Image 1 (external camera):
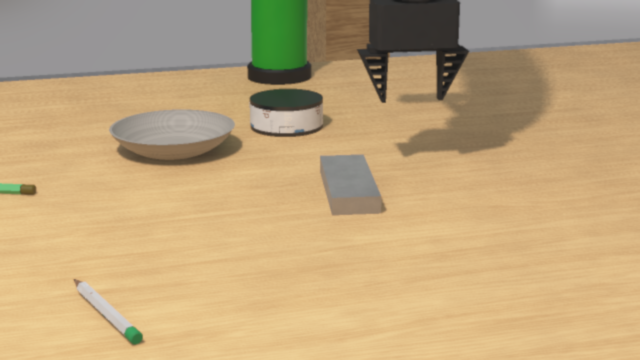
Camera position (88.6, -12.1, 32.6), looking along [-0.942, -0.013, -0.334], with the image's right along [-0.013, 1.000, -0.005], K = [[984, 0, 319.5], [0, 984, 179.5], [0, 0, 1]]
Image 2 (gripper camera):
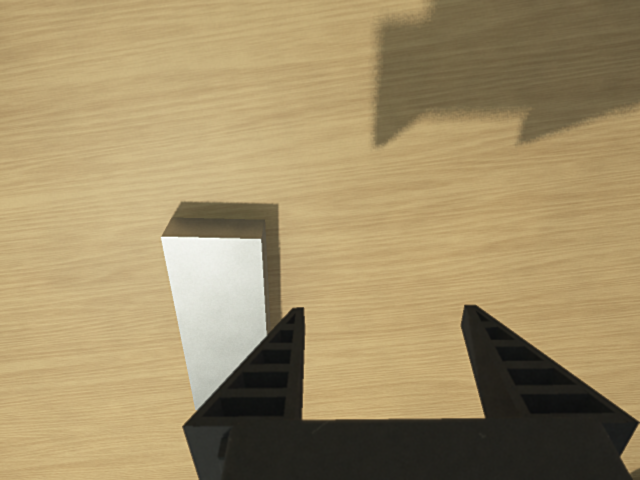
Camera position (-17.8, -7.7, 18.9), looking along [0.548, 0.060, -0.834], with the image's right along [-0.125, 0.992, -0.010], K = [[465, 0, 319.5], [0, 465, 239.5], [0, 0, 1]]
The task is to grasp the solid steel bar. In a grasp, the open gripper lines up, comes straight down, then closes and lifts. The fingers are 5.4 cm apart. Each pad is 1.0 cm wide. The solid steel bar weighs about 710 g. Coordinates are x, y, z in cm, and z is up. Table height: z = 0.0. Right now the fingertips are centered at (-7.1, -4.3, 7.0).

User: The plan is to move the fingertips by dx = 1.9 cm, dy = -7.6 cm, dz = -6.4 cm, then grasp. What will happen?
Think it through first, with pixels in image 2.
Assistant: Open fingertips: (145, 237) and (258, 235)
Their height above the table: 0.6 cm
Way in: a finger hits the solid steel bar at (254, 239).
Answer: A finger hits the solid steel bar on the way in.

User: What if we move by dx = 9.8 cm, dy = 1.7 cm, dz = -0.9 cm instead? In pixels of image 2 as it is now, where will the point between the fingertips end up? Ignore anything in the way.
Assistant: (374, 457)

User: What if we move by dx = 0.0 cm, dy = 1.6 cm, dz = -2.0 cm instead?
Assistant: (418, 284)
